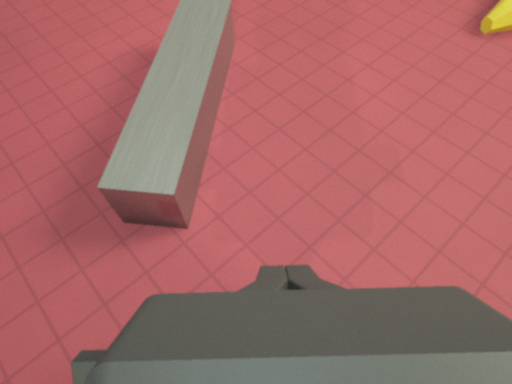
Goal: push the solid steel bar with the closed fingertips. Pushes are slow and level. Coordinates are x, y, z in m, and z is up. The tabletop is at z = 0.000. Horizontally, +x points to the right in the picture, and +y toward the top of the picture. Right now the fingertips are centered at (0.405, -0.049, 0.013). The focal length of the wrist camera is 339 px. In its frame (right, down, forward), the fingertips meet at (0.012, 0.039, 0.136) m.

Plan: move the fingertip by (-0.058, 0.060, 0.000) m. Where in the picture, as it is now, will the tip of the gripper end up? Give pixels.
(164, 170)

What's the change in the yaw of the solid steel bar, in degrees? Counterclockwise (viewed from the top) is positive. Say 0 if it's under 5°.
-18
